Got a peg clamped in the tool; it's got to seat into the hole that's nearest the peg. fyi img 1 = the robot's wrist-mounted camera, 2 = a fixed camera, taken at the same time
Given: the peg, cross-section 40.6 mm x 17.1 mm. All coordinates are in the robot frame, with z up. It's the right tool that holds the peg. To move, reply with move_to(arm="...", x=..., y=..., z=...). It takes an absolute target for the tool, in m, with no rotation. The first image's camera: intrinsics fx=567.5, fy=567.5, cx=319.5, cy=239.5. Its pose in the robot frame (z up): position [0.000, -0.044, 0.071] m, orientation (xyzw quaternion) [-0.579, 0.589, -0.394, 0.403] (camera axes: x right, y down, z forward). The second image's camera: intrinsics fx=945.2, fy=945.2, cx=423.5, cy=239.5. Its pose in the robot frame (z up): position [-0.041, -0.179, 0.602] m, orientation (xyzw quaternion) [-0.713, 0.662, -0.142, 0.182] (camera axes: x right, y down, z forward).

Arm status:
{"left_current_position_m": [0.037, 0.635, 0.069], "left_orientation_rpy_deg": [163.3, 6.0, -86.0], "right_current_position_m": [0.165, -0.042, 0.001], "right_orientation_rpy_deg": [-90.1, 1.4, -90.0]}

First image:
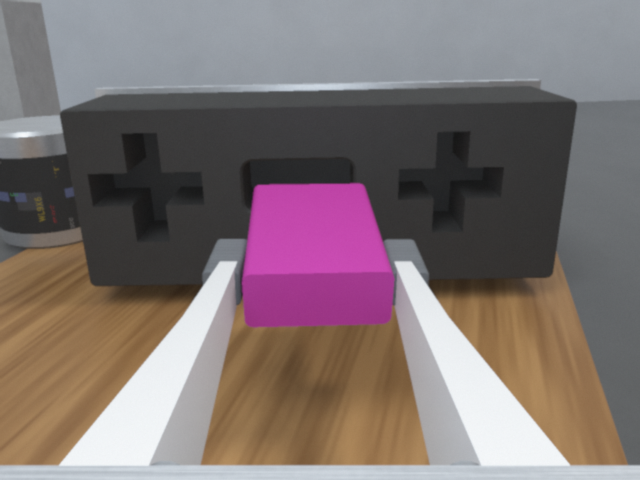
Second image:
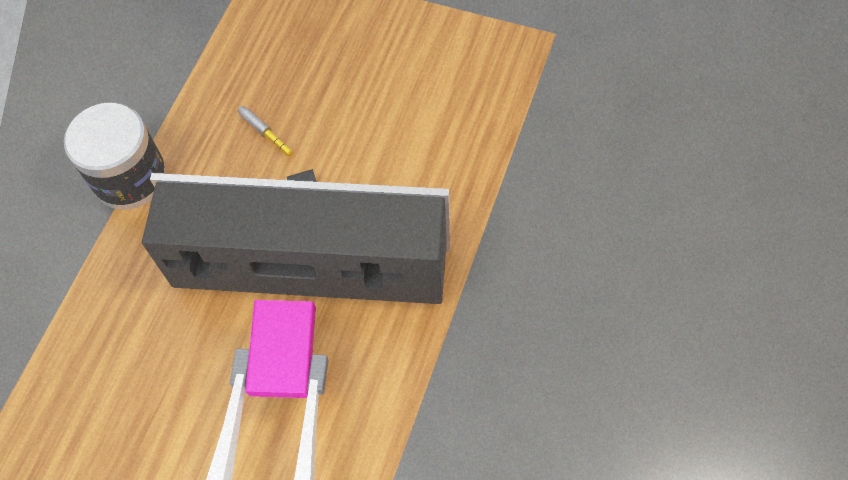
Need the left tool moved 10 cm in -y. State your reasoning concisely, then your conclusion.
Now at [0.037, 0.635, 0.069]
Move by [0.000, -0.100, 0.000]
x: 0.037 + 0.000 = 0.037
y: 0.635 - 0.100 = 0.535
z: 0.069 + 0.000 = 0.069
Final answer: move_to(arm="left", x=0.037, y=0.535, z=0.069)

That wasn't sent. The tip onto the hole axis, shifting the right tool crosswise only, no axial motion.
move_to(arm="right", x=0.165, y=-0.037, z=0.001)
